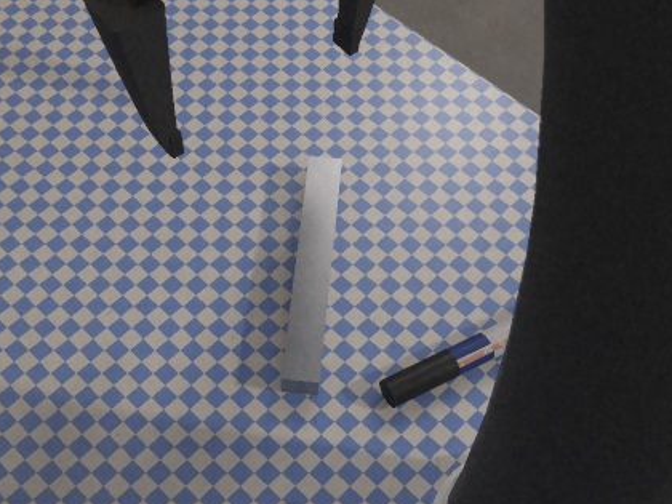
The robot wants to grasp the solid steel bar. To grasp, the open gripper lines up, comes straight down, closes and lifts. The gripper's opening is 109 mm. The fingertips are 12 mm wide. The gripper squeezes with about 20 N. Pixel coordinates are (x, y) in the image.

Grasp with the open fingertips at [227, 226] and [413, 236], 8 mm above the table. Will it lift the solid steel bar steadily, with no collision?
Yes.
